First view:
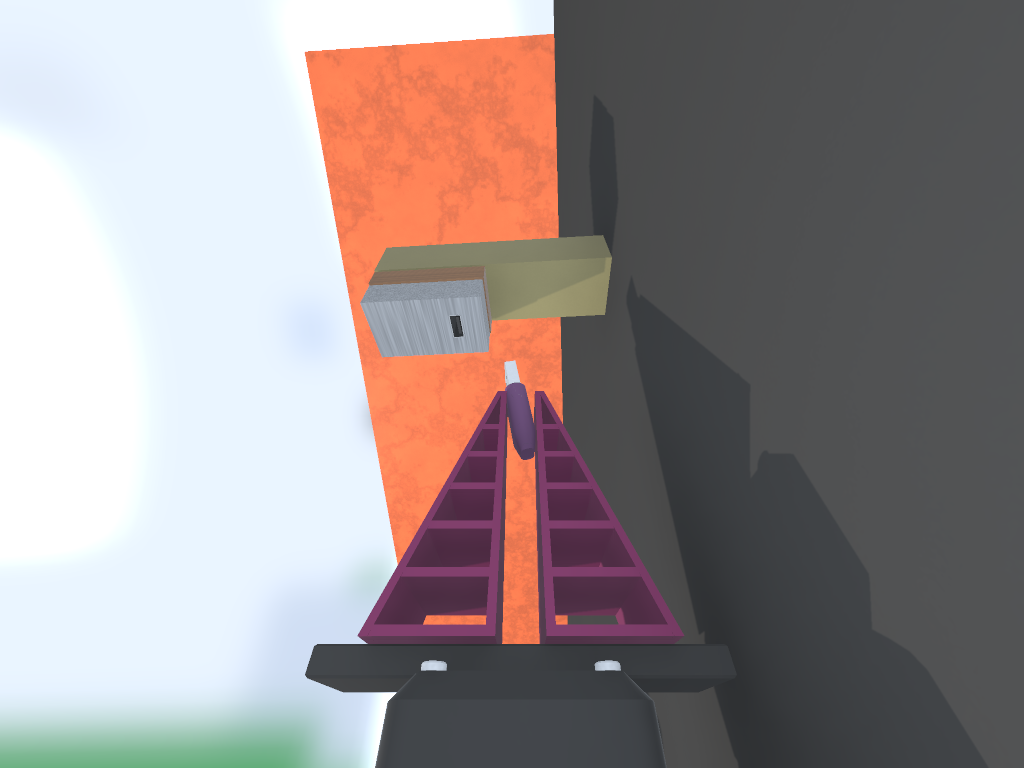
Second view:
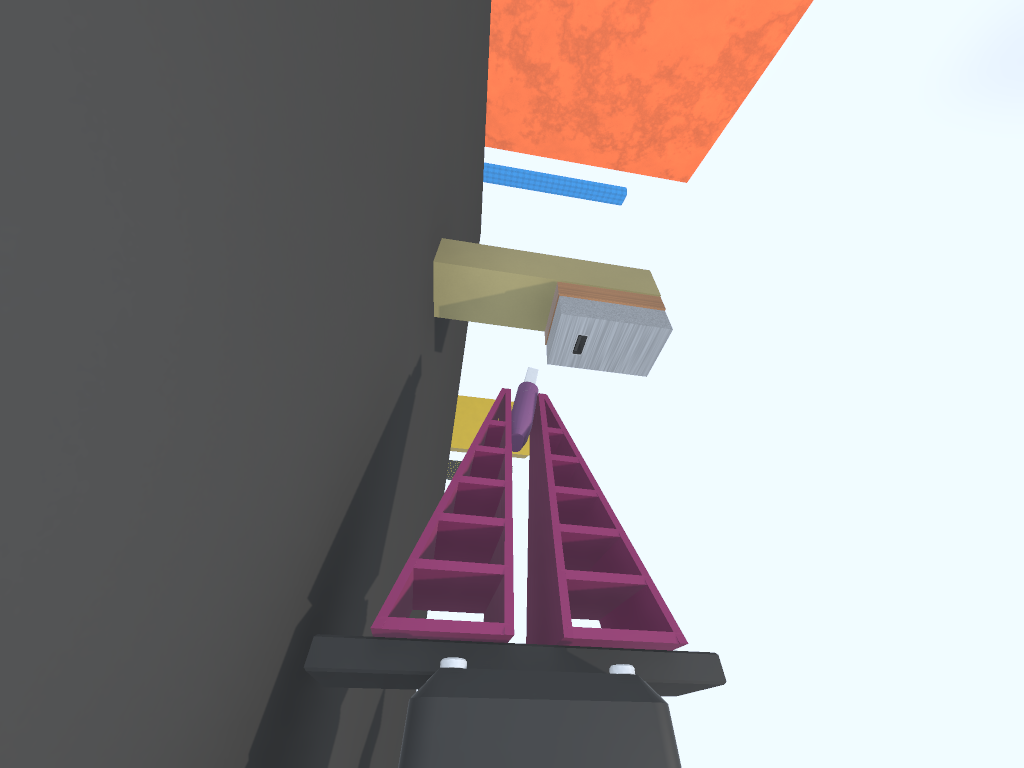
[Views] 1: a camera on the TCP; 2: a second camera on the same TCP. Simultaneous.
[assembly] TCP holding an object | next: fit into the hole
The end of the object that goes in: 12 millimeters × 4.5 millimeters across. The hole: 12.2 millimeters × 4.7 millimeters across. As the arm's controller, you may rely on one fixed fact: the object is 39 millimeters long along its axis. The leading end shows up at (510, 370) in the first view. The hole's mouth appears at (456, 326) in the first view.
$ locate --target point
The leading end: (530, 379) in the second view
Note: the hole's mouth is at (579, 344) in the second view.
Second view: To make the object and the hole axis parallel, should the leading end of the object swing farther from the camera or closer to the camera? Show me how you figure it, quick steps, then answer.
Leading end at (530, 379)
30 mm back along its center line: (519, 425)
If it were straight, that would be at (530, 436)
The difference has a component of 9.8 px closer to the camera
At about 1.67 px/mm, that's 9.8 / 1.67 = 5.9 mm
Its back end leans asin(5.9 / 30) = 11° that way, so its leading end points farther from the camera
=> Closer

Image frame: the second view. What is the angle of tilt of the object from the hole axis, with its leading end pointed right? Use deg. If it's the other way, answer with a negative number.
6

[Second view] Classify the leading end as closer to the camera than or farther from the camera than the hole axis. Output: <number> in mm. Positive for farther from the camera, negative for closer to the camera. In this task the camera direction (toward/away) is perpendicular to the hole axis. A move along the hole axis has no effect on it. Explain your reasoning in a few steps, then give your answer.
The second view: leading end at (530, 379), hole at (579, 344)
The first view: leading end at (510, 370), hole at (456, 326)
Let g be the gap along the axis, d the offset away from the second view's camera, and s the offset to the right in the second view
s ≈ -23.8 mm
In the second view it looks 11.2 mm out along the axis: 0.65 g + 0.76 d + 0.07 s = 11.2
In the first view it looks 13.4 mm out along the axis: 0.6 g - 0.67 d + 0.44 s = 13.4
Solving: g = 30.0 mm, d = -8.7 mm
=> -8.7
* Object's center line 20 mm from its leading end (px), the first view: (518, 409)
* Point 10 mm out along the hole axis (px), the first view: (454, 339)
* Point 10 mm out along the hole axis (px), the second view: (581, 358)
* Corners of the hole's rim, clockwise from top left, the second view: (578, 334), (587, 336), (581, 354), (572, 353)
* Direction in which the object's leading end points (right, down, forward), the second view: [0.15, -0.56, 0.81]
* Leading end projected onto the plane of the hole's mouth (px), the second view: (530, 335)
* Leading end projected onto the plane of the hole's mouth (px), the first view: (510, 327)

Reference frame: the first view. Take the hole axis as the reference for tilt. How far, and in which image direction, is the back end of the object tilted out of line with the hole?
11° to the right
